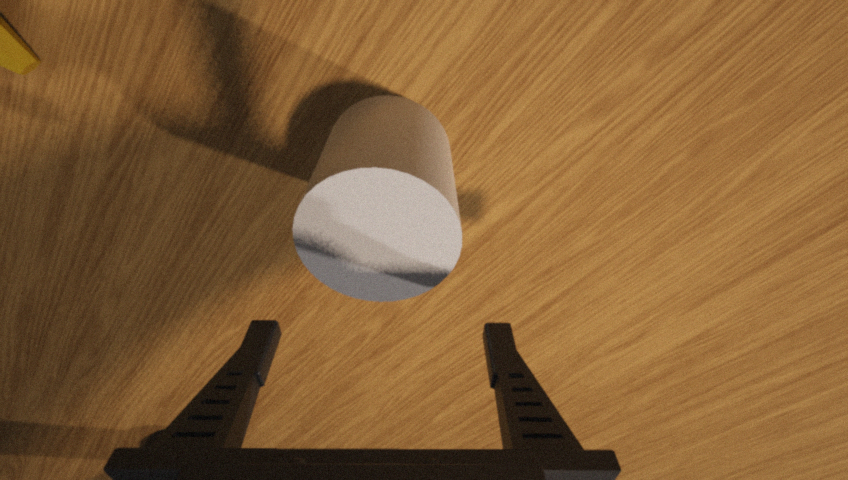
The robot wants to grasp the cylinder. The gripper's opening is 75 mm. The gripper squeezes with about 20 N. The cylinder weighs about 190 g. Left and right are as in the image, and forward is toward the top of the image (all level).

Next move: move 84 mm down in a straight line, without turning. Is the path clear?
No.
